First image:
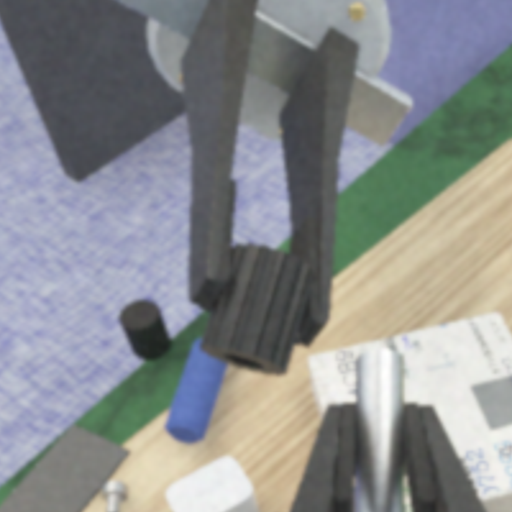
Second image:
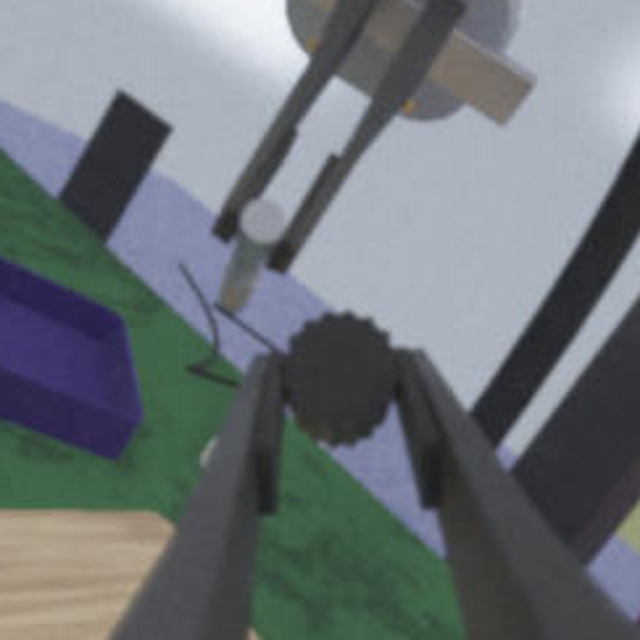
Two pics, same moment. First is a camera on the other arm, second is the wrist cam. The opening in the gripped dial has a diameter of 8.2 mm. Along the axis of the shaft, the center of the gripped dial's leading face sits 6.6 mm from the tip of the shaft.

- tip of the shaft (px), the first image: x=380, y=357
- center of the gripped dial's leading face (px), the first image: x=243, y=361
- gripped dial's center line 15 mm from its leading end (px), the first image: x=265, y=290
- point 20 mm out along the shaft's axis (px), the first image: x=380, y=249
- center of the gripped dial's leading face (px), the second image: x=339, y=397
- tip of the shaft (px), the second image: x=264, y=220
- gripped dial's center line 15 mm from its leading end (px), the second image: x=340, y=377
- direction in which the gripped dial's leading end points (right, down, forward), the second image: [-0.02, 0.27, 0.96]
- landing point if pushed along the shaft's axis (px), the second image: x=332, y=398
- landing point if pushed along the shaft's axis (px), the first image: x=241, y=393
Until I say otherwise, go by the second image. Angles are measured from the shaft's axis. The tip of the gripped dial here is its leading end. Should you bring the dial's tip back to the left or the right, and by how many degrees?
The left, 10°
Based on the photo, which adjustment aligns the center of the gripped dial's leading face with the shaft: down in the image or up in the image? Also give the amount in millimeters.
31.5 mm up
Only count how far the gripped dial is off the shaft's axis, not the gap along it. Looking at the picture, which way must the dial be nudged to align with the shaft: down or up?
Up
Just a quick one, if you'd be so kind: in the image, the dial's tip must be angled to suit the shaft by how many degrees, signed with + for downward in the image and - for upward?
-12°
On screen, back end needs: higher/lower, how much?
Lower, 12°
